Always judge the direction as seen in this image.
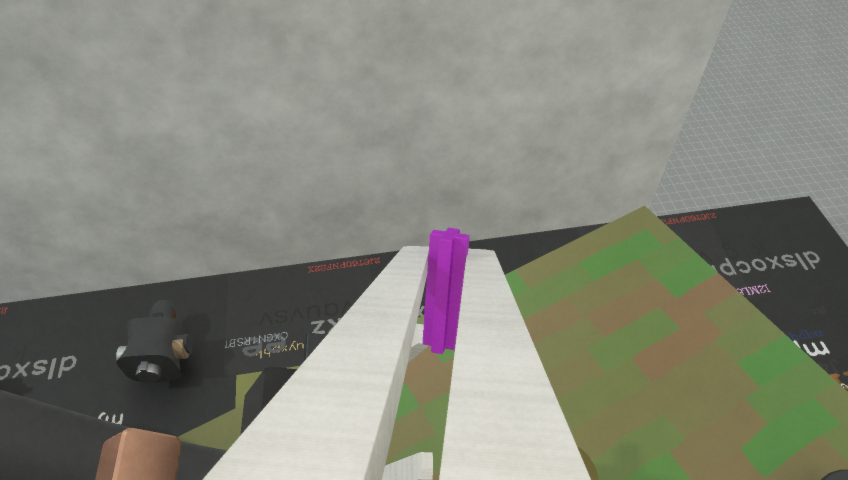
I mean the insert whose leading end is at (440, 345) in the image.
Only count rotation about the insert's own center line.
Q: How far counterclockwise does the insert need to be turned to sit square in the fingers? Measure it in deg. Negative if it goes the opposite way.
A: 9
